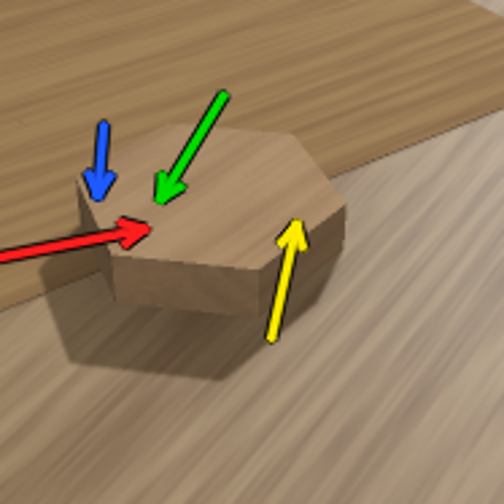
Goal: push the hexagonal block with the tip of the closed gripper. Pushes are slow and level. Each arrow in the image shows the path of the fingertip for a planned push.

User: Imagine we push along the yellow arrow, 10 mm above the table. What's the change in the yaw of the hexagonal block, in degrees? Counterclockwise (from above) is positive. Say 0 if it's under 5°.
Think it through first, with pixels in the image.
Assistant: The push goes from (271, 338) to (296, 224).
In the image, it goes mostly up.
The center of mass is at (209, 213). Projected to the push's height, it's at (209, 206).
The push's line passes right of the center of mass.
Pushing up, right of the center of mass, turns it counterclockwise.
Answer: 26
